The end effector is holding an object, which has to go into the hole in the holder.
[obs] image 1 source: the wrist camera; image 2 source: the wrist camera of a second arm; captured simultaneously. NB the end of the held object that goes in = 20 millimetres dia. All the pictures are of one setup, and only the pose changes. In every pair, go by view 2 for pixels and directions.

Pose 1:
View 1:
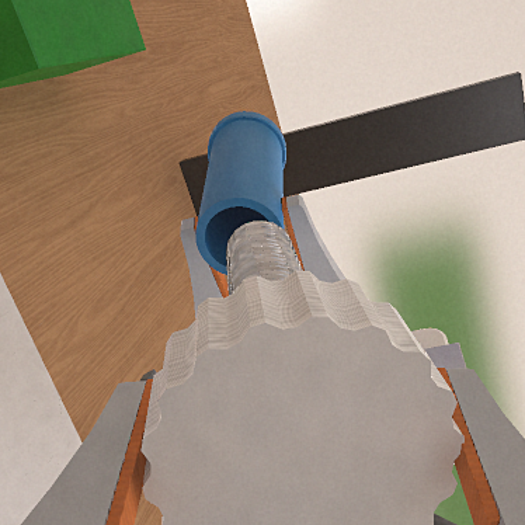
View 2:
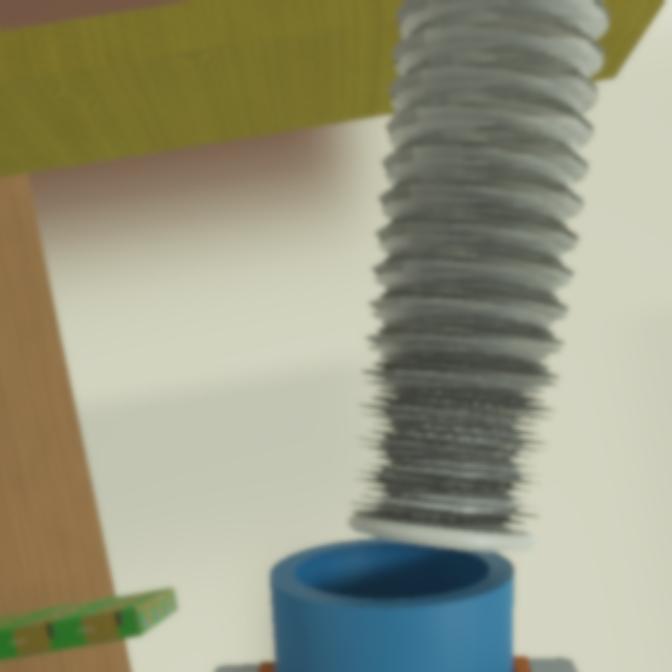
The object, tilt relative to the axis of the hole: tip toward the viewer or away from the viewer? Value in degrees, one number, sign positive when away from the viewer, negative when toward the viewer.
-11

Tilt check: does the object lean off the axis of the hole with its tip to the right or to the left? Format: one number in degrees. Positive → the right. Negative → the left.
-7

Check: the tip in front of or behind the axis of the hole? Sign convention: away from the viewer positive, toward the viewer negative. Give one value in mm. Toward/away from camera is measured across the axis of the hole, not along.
-3

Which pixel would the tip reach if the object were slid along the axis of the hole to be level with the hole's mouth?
(441, 577)

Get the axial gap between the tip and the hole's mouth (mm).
4

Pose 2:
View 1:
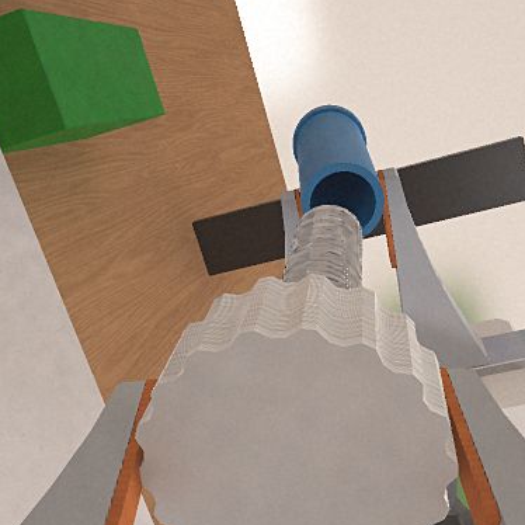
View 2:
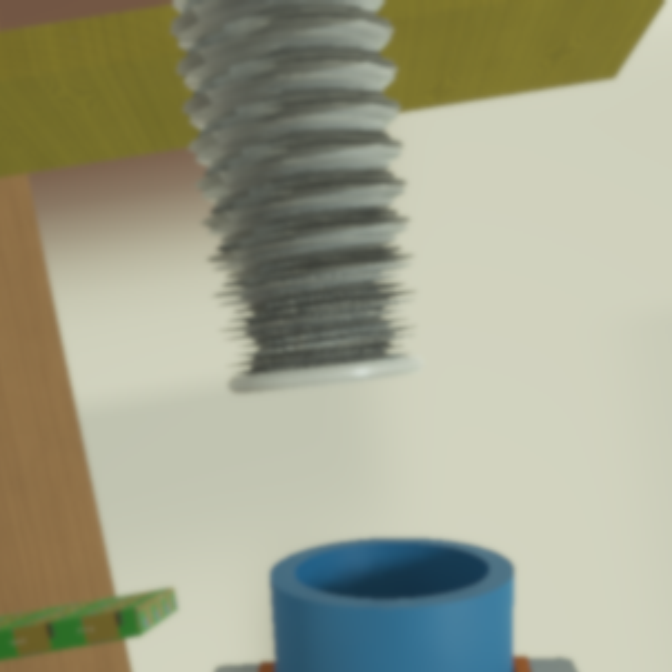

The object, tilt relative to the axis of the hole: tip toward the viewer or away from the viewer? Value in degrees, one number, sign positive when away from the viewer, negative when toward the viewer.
-6

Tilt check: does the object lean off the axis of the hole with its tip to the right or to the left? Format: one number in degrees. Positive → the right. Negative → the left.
5

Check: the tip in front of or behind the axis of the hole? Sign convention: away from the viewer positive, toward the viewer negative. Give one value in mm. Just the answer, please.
-1

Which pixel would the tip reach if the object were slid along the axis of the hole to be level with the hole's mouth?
(334, 574)

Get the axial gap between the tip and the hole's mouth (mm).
19

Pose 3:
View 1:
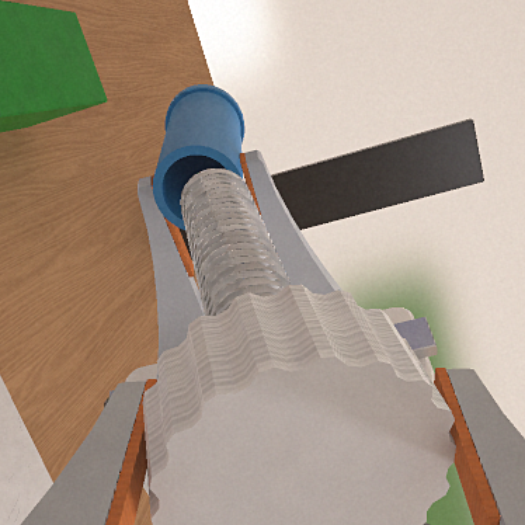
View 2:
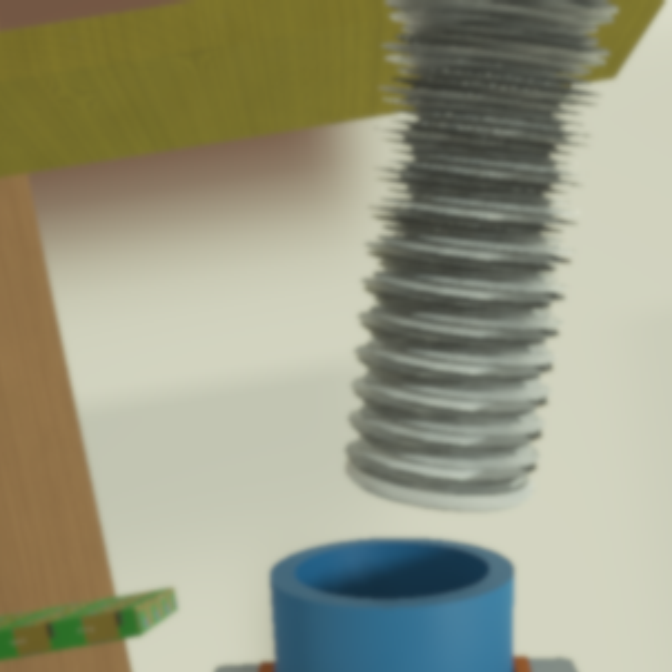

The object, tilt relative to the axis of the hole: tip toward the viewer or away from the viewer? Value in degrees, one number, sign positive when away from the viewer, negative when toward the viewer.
4

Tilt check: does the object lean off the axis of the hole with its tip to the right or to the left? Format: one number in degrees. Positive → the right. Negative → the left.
-8

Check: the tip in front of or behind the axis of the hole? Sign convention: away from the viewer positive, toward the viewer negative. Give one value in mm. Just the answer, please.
-1

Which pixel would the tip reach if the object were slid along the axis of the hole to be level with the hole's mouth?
(438, 570)

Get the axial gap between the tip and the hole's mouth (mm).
9
